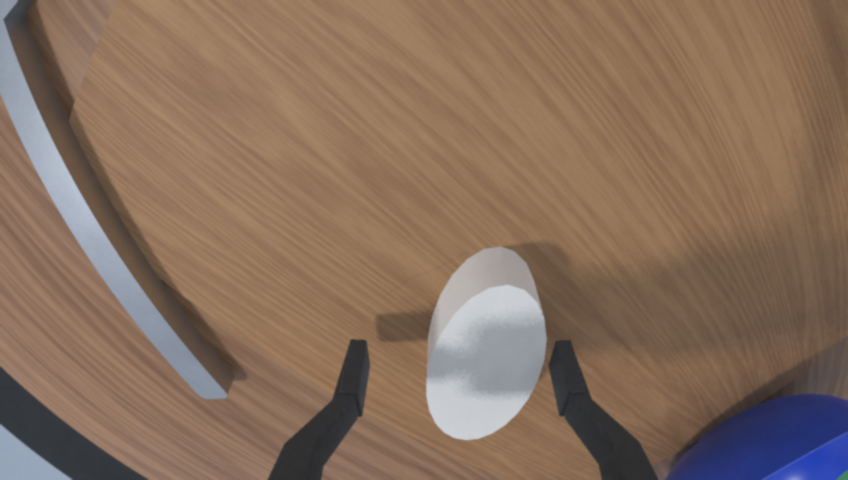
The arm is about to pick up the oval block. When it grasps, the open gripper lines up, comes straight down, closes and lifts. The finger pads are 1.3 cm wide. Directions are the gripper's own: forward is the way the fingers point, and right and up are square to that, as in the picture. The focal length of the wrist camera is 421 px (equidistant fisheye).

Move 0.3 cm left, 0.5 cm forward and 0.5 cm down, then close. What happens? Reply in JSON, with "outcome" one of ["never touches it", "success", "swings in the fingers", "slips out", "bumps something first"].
{"outcome": "success"}
